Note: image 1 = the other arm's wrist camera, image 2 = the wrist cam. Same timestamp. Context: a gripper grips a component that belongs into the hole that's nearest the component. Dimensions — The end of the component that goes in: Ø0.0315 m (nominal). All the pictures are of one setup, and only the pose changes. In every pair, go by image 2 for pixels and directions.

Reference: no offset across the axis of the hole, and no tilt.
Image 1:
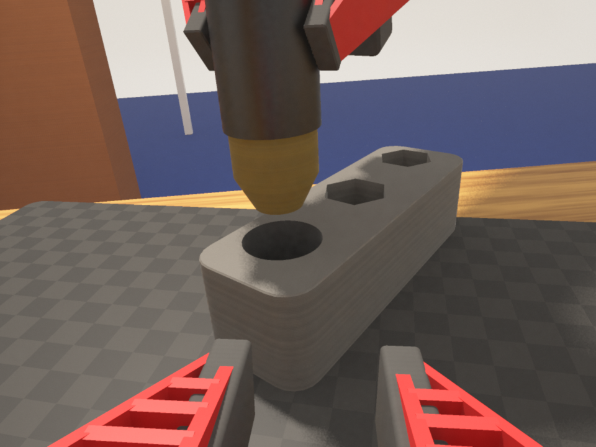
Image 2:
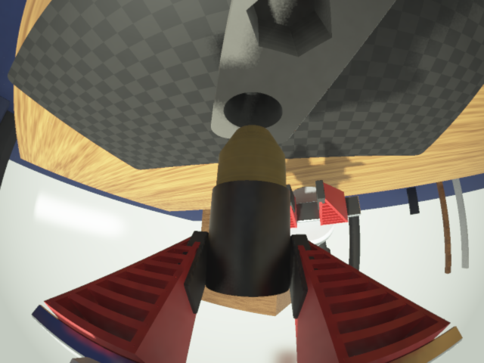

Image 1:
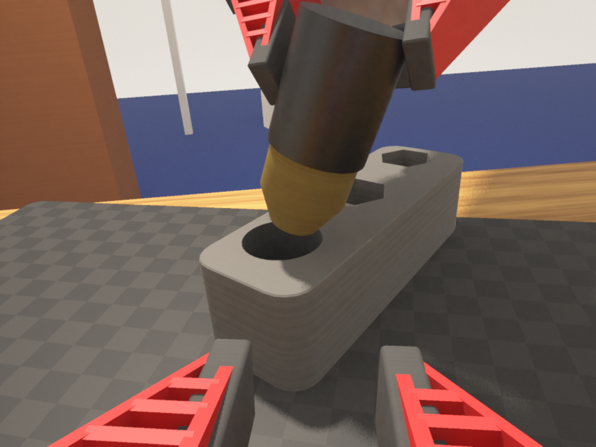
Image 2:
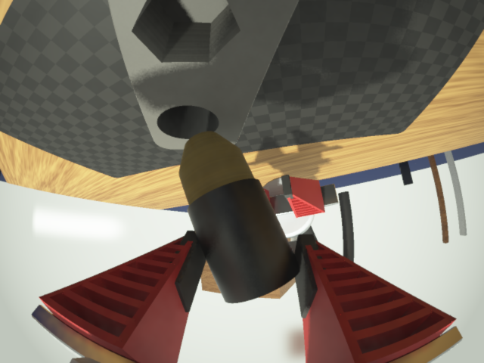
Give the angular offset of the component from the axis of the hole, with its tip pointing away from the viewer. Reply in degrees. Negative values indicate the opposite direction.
+8
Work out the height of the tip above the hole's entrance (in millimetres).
10.5
